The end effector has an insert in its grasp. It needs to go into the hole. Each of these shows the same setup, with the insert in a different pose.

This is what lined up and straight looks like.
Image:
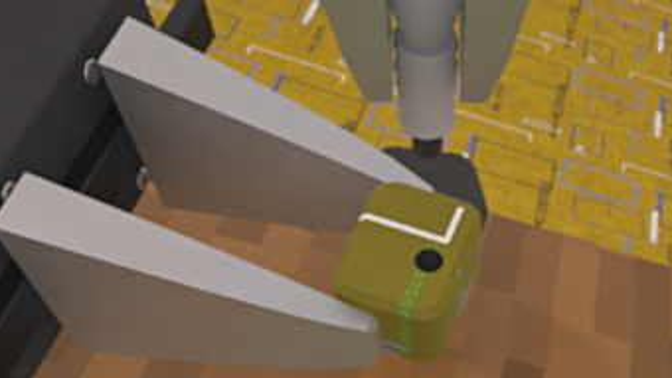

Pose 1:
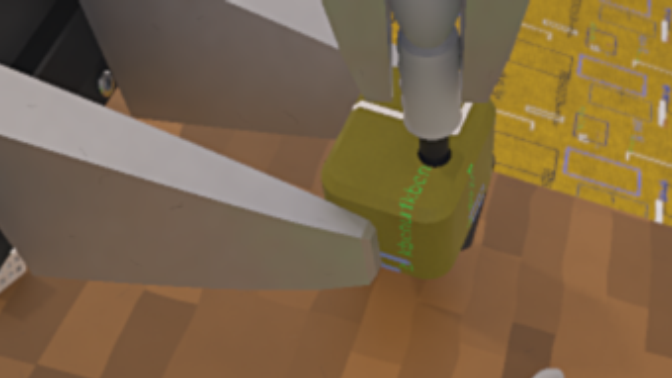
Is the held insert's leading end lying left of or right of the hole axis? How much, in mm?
0.0 mm
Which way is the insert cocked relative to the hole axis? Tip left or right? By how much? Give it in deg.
Right, 2°
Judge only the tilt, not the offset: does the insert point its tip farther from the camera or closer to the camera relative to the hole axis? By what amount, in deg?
0°
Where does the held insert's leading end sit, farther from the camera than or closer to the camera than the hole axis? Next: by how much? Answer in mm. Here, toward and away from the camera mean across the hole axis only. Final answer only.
Farther, 1.1 mm
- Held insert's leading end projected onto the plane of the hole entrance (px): [434, 148]

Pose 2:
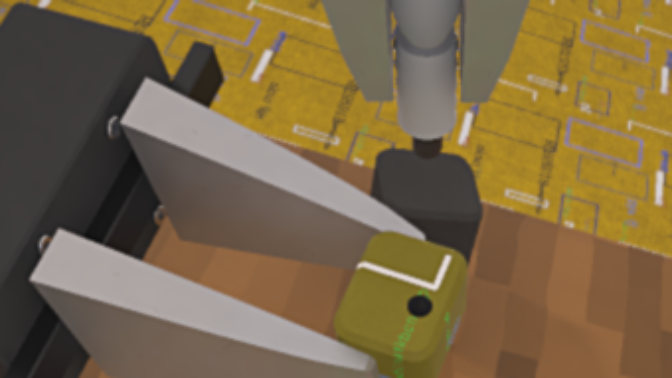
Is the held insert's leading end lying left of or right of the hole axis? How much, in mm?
Right, 2.5 mm
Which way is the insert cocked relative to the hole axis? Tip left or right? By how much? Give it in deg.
Left, 1°
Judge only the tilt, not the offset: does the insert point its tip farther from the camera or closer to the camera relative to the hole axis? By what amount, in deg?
Closer, 3°
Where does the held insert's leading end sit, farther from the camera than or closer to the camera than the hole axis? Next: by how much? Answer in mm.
Closer, 2.1 mm
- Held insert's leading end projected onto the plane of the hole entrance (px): [431, 314]
